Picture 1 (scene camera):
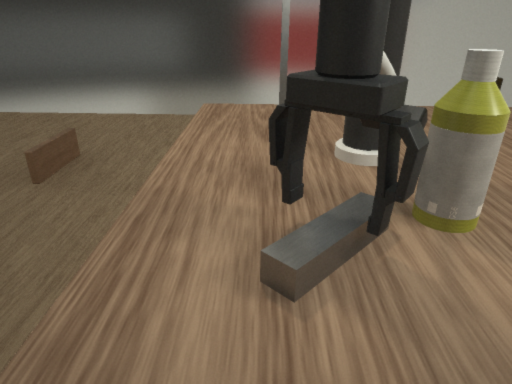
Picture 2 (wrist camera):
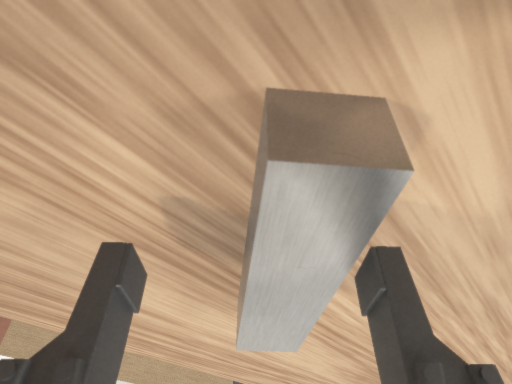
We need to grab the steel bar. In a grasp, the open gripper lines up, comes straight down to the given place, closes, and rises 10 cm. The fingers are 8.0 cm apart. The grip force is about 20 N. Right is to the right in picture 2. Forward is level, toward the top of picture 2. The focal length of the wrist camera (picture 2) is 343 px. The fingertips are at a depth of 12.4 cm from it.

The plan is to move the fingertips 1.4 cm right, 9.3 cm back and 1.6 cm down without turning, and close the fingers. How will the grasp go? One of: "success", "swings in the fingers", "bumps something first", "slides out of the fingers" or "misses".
swings in the fingers
